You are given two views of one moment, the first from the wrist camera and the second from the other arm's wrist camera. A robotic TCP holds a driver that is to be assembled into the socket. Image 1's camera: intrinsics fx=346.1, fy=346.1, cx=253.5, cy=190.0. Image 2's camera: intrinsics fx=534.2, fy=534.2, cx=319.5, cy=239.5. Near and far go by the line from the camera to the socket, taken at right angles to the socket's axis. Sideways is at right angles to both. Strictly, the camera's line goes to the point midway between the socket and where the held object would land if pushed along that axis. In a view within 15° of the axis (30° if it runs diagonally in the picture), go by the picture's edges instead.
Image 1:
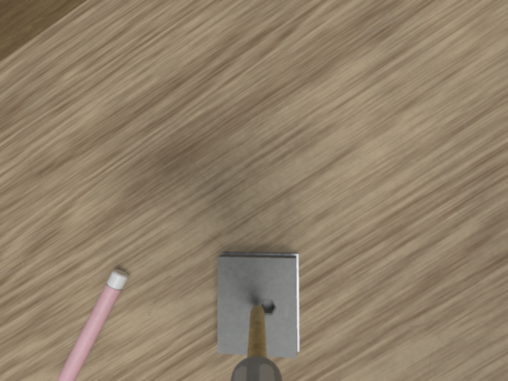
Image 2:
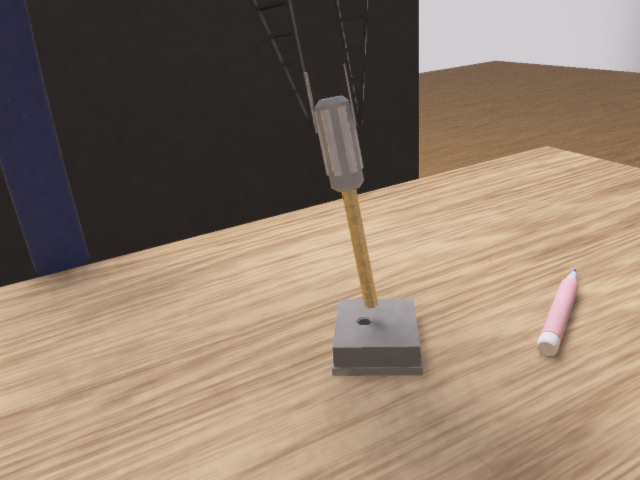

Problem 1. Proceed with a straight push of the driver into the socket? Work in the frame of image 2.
No. Swing the driver's tail end 8 degrees to the right and 3 degrees toward the viewer, pivoting on its tip. Move the driver 4.7 mm to the left. Then slide it straight in.
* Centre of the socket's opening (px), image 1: [267, 307]
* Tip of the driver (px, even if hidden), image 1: [257, 311]
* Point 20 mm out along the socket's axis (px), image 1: [263, 317]
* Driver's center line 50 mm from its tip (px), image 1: [256, 349]
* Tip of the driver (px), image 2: [371, 305]
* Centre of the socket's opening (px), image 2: [364, 320]
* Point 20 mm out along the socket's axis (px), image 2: [362, 291]
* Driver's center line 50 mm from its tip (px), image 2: [356, 227]
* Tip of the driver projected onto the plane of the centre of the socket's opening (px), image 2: [372, 321]
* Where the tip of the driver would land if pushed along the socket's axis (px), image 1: [259, 306]
